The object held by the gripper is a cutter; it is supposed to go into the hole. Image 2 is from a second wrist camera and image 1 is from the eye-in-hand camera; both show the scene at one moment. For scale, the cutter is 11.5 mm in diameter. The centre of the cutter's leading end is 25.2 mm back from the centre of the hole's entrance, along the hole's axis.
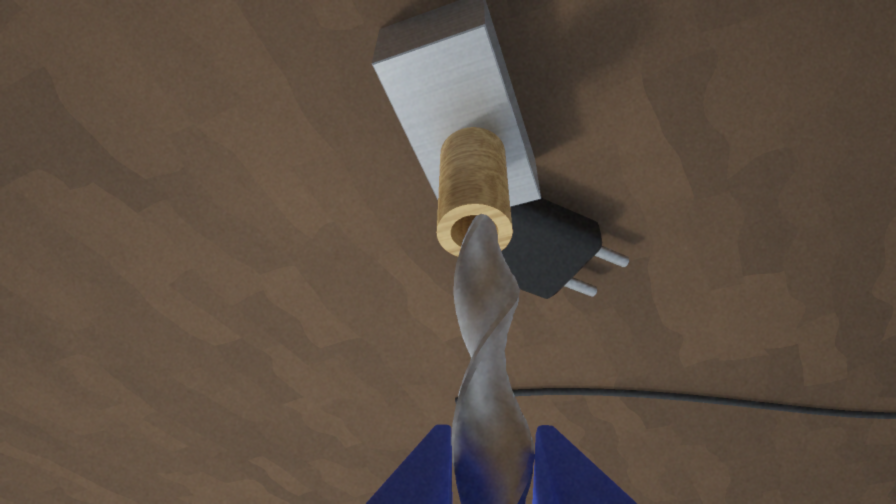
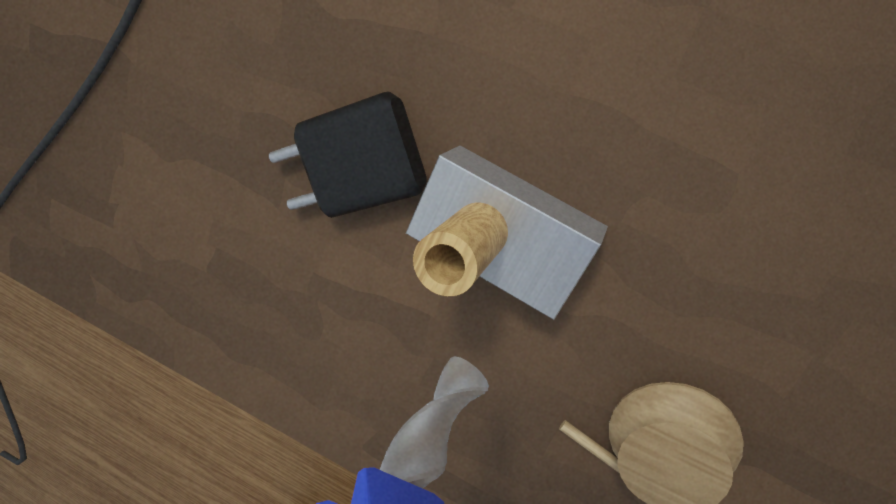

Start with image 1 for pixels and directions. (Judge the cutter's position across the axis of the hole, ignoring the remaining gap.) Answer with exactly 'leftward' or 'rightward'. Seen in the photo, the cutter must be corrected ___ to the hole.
leftward

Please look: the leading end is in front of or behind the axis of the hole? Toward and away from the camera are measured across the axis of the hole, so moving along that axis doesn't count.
In front
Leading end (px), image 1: (484, 236)
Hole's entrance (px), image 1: (474, 232)
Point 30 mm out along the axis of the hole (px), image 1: (476, 329)
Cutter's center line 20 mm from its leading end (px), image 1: (487, 319)
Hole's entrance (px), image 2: (444, 264)
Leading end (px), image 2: (469, 373)
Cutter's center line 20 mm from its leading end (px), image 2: (439, 422)
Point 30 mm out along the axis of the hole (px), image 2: (398, 308)
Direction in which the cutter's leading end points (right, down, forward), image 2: [0.35, -0.33, 0.88]
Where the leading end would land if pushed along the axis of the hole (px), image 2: (497, 327)
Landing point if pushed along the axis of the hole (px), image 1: (481, 157)
